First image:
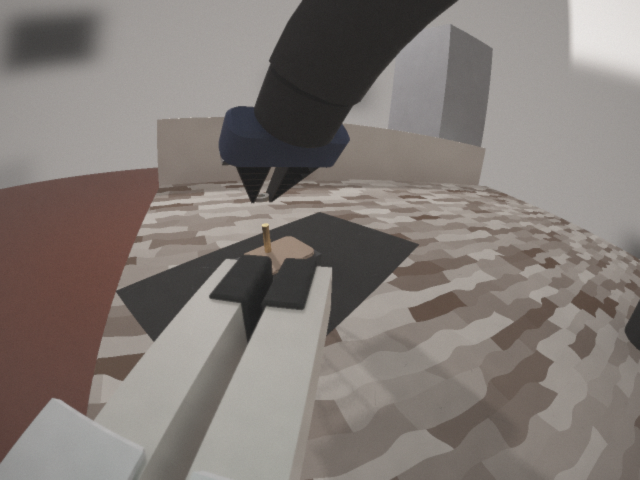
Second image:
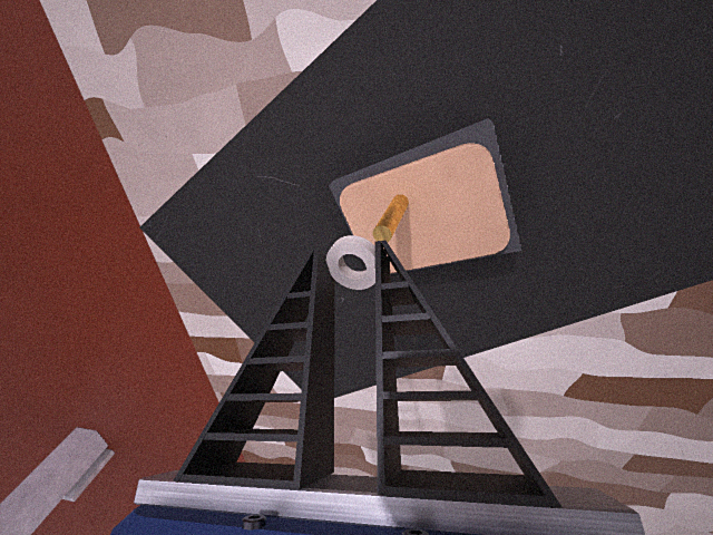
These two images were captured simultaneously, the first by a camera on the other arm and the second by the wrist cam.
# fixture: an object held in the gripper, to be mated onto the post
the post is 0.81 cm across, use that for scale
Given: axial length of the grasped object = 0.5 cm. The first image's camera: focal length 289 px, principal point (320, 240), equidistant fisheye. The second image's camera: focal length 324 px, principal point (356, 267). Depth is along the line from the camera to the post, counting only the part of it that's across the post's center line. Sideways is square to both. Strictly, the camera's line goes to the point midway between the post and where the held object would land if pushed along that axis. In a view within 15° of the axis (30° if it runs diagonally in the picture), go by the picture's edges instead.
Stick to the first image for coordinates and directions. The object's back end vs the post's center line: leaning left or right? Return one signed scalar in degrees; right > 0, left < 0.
0

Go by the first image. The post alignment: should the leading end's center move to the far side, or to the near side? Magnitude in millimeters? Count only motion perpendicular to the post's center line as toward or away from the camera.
6 mm to the near side

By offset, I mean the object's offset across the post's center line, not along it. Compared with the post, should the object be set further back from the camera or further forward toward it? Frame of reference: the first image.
Further forward

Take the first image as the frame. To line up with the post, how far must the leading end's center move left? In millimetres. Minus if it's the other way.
-2

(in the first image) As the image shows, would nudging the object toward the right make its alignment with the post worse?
No
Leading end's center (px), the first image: (261, 199)
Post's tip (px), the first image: (265, 225)
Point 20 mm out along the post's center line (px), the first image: (263, 208)
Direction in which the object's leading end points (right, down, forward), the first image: [0.01, 0.87, 0.49]
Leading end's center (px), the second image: (356, 259)
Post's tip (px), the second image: (382, 234)
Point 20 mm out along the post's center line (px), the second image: (367, 260)
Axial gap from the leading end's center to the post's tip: 29 mm
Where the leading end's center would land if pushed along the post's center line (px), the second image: (380, 221)
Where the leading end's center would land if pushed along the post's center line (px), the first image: (263, 223)

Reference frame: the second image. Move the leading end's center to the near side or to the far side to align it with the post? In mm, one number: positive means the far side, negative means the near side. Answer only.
5
